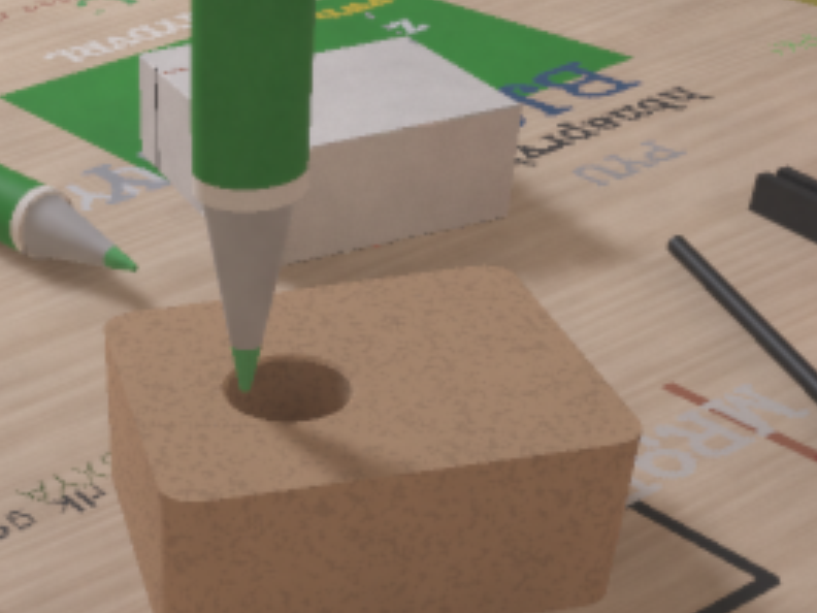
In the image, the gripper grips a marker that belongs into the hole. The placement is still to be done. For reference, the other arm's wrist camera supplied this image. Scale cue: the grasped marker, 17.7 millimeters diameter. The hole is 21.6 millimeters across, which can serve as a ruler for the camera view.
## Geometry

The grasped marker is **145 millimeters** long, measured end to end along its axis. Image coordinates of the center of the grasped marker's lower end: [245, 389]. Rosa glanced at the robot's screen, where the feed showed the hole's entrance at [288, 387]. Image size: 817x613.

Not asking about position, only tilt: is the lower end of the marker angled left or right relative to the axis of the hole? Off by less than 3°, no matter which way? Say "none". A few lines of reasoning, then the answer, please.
Lower end at [245, 389]
50 mm back along its center line: [251, 88]
If it were straight, that would be at [250, 89]
The difference has a component of 0.6 px right
At about 6.87 px/mm, that's 0.6 / 6.87 = 0.1 mm
Its upper end leans asin(0.1 / 50) = 0° that way
=> none

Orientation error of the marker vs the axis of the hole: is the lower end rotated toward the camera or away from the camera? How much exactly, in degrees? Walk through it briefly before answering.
If it were straight, the marker would be seen about 60° from end-on
It's seen about 60° from end-on
Its upper end leans 60 - 60 = 0°
=> 0°

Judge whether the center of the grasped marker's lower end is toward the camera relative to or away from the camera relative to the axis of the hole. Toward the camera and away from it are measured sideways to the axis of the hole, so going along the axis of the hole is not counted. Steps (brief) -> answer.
Lower end at [245, 389], hole at [288, 387]
Gap along the axis ≈ 3.0 mm
Pushed straight in, it lands at [245, 405]
Its miss has a component of 17.8 px toward the camera
Scale that way ≈ 2.98 px/mm
Offset = 17.8 / 2.98 = 6.0 mm
=> toward
